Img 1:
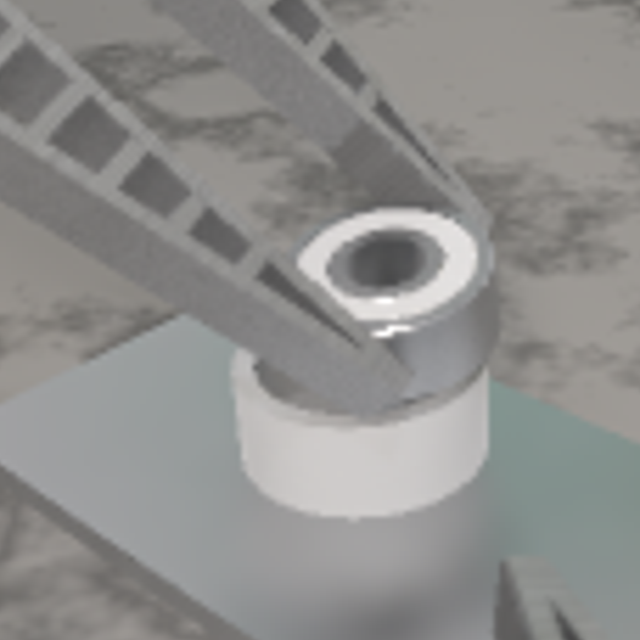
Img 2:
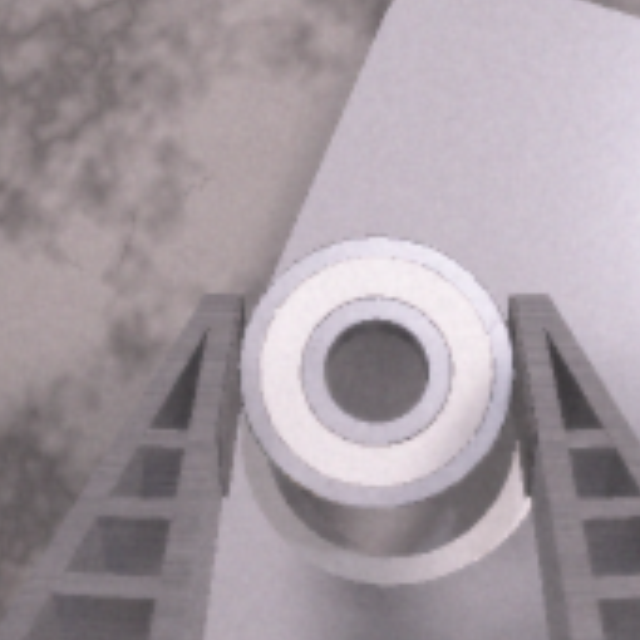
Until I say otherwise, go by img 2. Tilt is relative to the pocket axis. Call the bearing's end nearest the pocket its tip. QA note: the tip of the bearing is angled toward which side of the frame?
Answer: Left

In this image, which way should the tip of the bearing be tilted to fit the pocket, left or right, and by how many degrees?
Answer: Right, 10 degrees

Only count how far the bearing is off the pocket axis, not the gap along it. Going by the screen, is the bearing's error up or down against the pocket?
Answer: The error is up on the screen.
